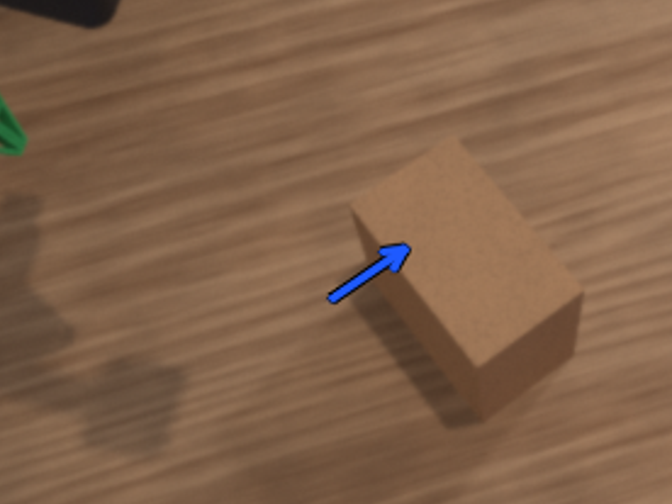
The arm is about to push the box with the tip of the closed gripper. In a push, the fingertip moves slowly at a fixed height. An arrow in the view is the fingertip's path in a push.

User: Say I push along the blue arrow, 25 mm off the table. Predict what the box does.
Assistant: It slides, and turns clockwise by about 15° (seen from above).
